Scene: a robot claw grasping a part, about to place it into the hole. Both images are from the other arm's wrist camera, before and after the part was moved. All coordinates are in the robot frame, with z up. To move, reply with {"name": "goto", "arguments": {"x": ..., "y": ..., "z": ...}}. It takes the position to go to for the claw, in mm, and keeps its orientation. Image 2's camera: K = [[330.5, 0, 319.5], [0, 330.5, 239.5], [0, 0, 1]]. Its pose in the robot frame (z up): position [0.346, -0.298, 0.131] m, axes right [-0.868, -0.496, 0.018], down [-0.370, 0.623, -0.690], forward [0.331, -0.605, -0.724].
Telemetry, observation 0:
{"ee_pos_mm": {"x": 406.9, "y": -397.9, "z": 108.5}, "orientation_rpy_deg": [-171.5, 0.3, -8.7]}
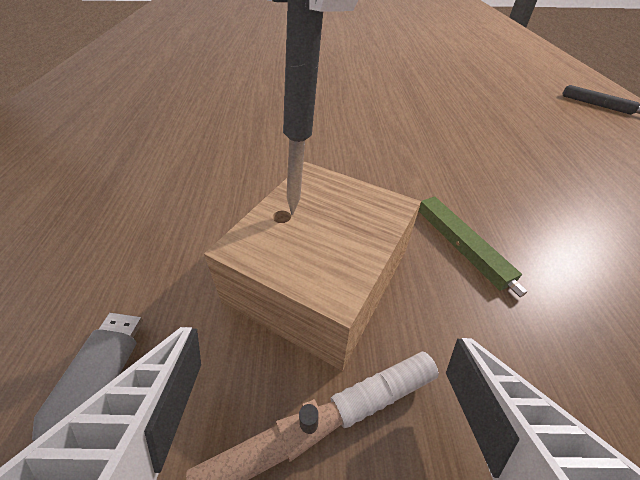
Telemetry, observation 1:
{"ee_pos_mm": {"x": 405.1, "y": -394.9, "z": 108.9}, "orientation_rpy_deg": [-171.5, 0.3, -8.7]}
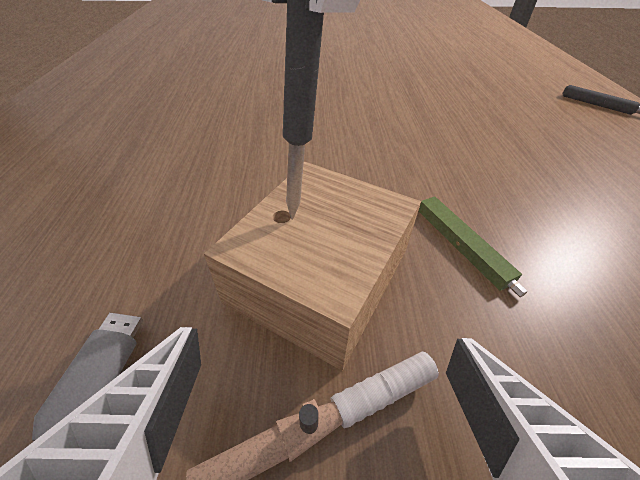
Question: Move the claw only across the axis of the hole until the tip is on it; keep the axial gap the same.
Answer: {"name": "goto", "arguments": {"x": 410.1, "y": -394.5, "z": 108.9}}
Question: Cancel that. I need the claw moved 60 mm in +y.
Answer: {"name": "goto", "arguments": {"x": 405.1, "y": -334.9, "z": 108.9}}
